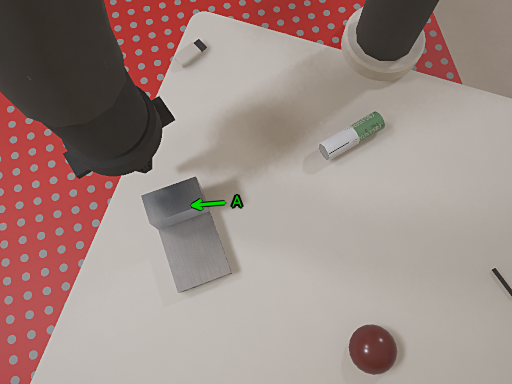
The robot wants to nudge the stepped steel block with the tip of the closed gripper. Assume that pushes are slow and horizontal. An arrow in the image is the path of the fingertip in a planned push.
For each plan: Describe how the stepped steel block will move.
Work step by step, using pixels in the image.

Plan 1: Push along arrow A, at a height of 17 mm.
Center of mass: (184, 223)
Path: (223, 202) to (192, 205)
Looking along the push, its line passes 17 mm right of the center of mass.
Pushing on the right turns it counterclockwise.
Answer: It slides, and turns counterclockwise by about 20° (seen from above).
